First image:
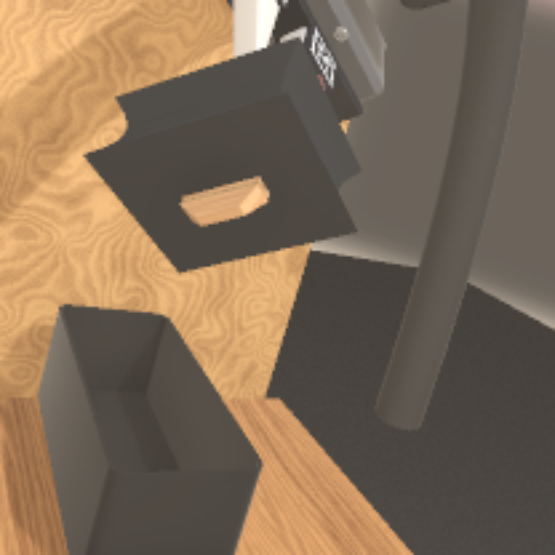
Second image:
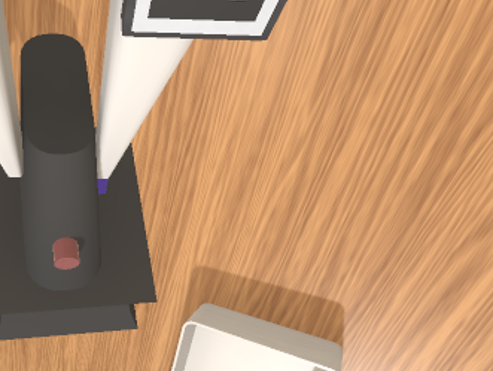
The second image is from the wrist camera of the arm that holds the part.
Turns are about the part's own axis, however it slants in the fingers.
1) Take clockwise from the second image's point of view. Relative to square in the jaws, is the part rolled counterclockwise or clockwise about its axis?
counterclockwise
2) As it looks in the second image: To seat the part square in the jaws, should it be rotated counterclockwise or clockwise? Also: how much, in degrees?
5° clockwise
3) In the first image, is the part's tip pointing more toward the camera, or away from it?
toward
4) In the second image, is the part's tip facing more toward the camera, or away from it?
away
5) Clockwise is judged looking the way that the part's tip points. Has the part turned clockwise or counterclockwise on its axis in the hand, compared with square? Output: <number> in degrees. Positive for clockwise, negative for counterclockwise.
-5
